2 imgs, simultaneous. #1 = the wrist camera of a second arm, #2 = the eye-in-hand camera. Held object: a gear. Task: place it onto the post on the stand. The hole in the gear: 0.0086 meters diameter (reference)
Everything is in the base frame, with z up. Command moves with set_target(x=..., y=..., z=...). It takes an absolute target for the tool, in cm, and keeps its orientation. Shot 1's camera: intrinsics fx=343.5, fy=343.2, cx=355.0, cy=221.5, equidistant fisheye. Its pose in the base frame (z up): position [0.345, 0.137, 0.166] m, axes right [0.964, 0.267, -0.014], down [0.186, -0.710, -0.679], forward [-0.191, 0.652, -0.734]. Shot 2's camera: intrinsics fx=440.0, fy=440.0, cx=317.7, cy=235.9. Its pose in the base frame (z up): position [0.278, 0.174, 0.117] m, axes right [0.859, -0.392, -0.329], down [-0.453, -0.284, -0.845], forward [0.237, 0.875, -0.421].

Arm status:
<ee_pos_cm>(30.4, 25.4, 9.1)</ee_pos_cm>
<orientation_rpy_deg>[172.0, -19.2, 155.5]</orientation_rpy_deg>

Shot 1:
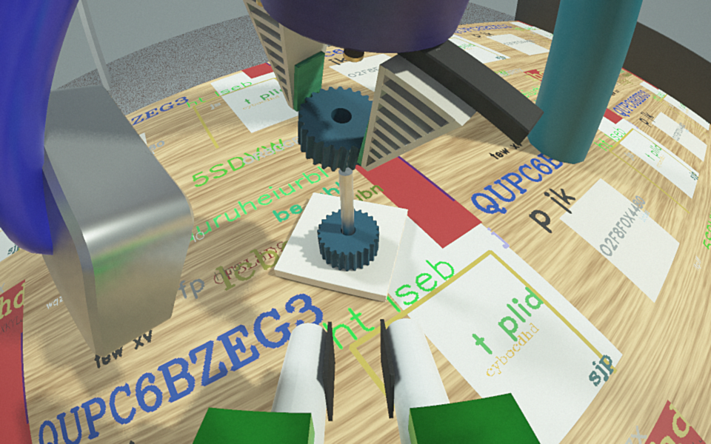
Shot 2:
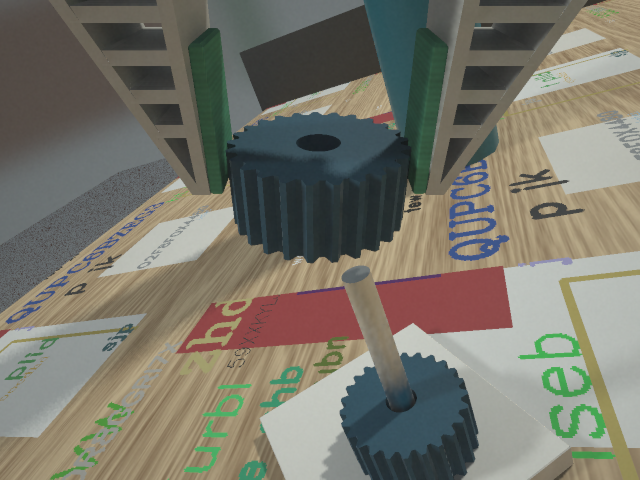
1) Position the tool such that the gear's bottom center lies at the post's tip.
set_target(x=30.7, y=25.4, z=7.3)

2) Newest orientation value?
[172.0, -19.2, 155.5]
